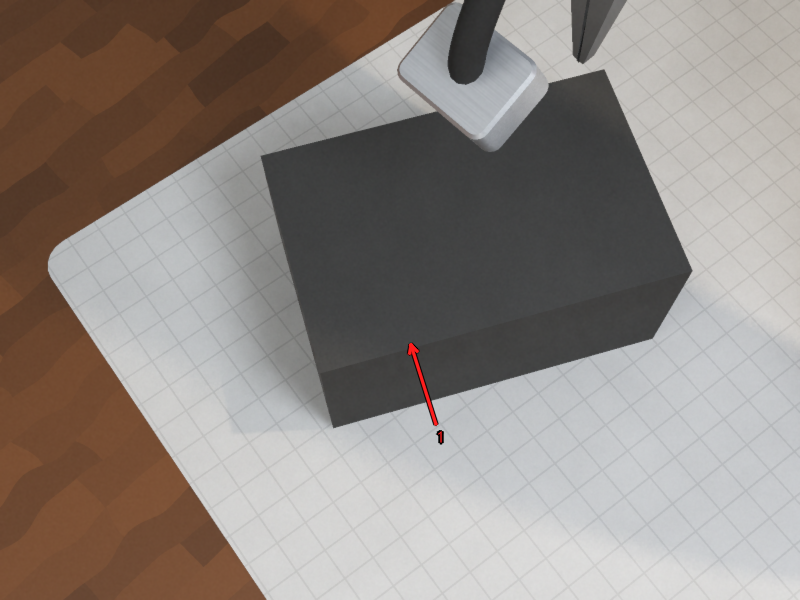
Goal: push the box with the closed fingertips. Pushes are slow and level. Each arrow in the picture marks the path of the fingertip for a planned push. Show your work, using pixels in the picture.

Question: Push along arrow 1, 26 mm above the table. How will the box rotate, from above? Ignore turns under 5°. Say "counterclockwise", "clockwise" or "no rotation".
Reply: Center of mass: (466, 251)
Path: (435, 424) to (410, 344)
Looking along the push, its line passes 40 mm left of the center of mass.
Pushing on the left turns it clockwise.
Answer: clockwise
